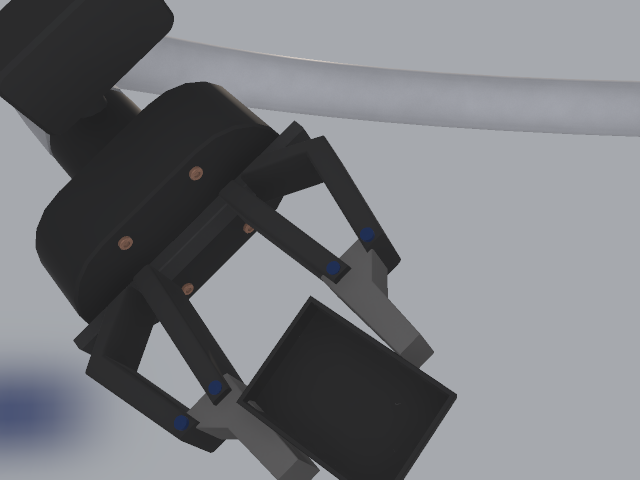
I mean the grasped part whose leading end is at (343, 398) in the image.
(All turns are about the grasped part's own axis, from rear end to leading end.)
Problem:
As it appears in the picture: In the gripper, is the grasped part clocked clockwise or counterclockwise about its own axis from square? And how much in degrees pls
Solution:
10 degrees counterclockwise
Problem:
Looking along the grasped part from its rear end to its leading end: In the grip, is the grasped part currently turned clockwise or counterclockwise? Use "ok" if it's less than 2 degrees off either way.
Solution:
Clockwise
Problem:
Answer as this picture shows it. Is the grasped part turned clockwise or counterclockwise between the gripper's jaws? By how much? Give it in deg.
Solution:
10 degrees counterclockwise
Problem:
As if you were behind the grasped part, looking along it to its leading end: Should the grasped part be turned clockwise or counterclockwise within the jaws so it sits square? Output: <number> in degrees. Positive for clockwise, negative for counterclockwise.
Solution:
-10
